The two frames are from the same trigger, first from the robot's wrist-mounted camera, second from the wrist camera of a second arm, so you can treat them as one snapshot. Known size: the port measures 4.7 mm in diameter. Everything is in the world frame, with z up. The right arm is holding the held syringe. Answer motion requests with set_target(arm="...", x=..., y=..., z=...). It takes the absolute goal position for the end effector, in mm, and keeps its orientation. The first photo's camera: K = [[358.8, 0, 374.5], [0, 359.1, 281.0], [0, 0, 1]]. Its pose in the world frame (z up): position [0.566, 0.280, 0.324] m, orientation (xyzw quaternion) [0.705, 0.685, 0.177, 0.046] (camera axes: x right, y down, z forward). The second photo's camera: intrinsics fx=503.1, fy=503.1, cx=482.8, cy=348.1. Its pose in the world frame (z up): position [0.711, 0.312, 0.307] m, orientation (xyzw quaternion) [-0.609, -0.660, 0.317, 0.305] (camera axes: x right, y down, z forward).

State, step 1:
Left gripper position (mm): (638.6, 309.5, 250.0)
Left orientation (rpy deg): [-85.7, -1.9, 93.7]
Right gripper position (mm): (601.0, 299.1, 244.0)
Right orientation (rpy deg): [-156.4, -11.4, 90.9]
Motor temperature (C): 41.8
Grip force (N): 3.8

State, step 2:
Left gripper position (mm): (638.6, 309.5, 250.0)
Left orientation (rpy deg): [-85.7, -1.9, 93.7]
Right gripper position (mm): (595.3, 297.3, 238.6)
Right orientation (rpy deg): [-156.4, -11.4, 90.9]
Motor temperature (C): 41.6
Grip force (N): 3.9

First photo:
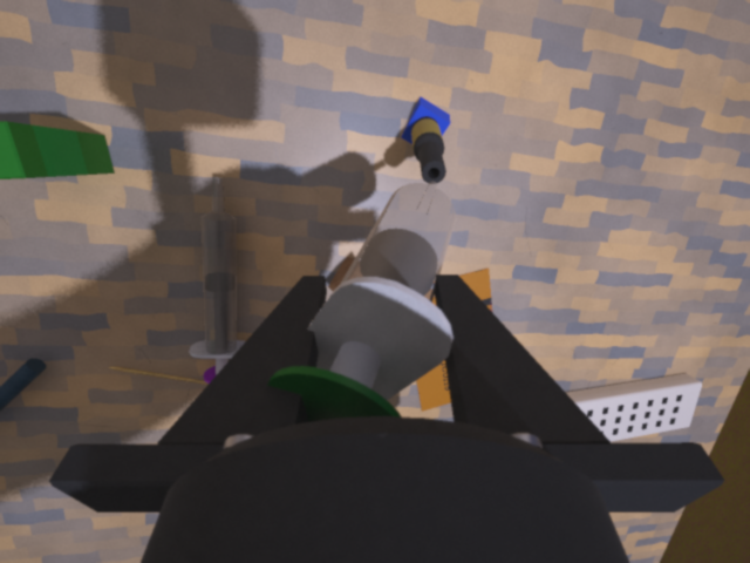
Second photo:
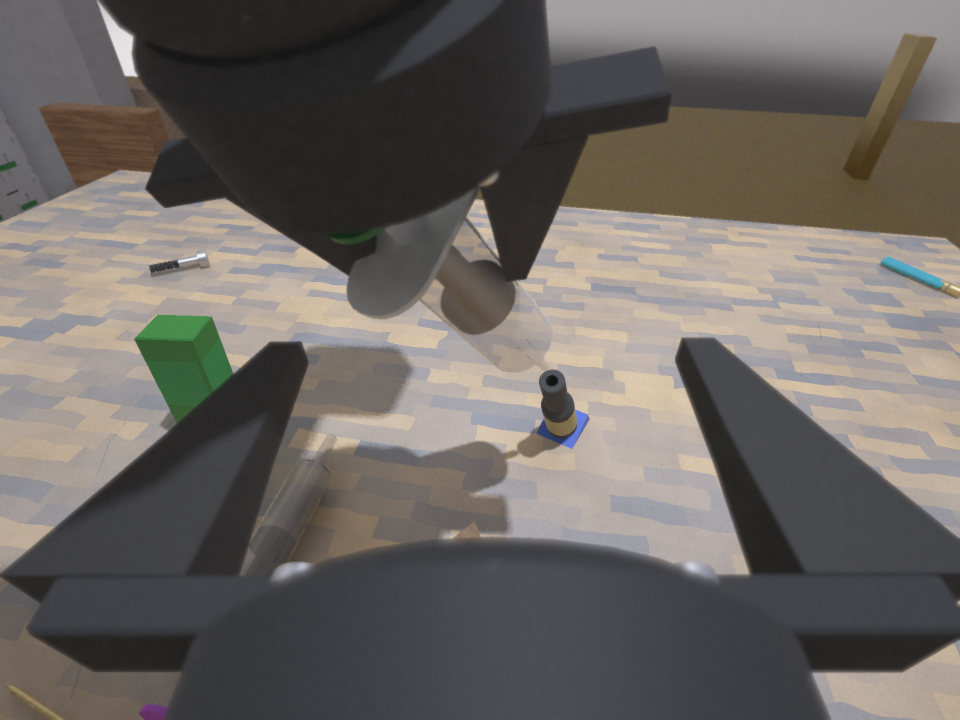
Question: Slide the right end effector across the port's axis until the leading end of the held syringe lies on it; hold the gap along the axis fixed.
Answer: set_target(arm="right", x=595.7, y=298.7, z=238.7)

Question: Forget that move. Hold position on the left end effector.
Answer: set_target(arm="left", x=638.6, y=309.5, z=250.0)

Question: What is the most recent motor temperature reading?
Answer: 41.6 C
